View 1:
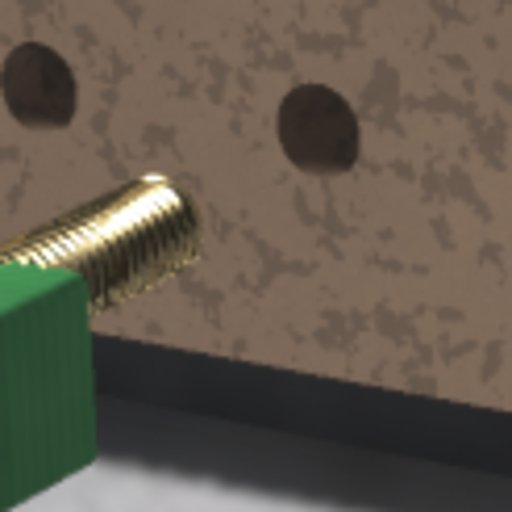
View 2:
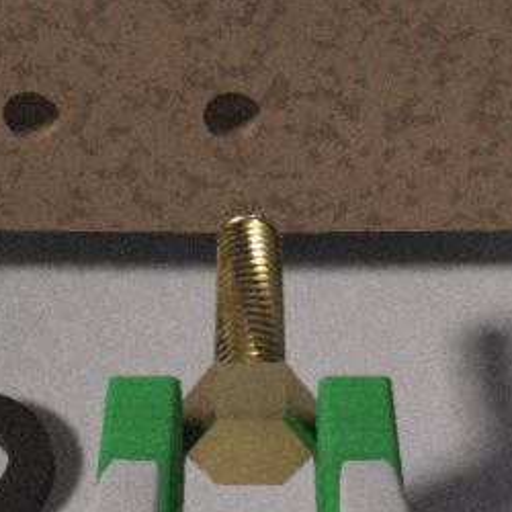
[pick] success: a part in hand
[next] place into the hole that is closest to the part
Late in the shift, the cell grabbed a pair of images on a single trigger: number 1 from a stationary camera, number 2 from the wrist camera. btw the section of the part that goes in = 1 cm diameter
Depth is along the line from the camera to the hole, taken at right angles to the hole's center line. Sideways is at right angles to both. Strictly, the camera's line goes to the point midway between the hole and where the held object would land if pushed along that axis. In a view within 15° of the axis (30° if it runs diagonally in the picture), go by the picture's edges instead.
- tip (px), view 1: (163, 222)
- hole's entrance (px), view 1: (318, 131)
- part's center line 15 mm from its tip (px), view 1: (72, 267)
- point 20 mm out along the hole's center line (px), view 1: (209, 184)
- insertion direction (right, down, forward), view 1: [0.54, -0.27, 0.79]
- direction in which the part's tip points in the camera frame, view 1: [0.54, -0.27, 0.79]
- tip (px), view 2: (249, 237)
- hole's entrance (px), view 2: (232, 116)
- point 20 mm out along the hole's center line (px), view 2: (231, 187)
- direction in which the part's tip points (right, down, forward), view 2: [0.00, -0.55, 0.83]
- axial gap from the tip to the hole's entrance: 32.4 mm
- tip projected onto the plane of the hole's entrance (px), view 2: (249, 116)
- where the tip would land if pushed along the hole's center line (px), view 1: (343, 134)
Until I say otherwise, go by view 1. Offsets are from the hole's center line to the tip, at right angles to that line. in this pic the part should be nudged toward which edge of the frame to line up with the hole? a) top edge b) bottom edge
a
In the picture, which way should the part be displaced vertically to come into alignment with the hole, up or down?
Up
